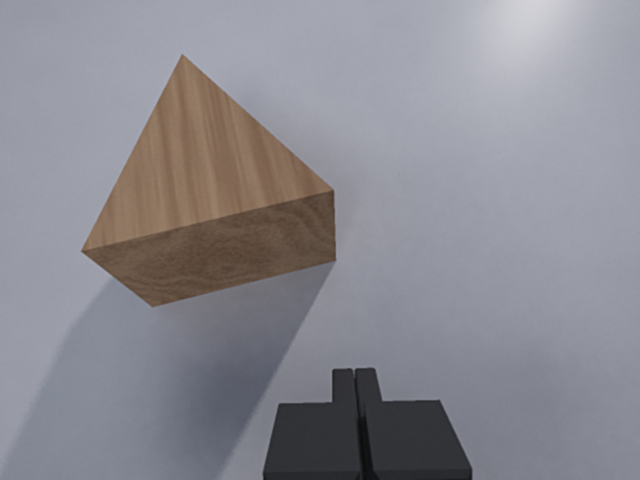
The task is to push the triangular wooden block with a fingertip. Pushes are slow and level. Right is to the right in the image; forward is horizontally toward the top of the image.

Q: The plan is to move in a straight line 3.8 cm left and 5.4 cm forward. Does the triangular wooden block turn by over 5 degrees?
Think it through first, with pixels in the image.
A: The push goes from [354, 406] to [231, 228].
In the image, it goes mostly up.
The center of mass is at [220, 200]. Projected to the push's height, it's at [229, 219].
The push's line passes through the center of mass.
Pushing up, through the center of mass, slides it with almost no turn.
Answer: No

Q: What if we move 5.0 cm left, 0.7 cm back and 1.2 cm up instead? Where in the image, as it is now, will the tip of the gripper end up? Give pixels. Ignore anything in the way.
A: [150, 431]
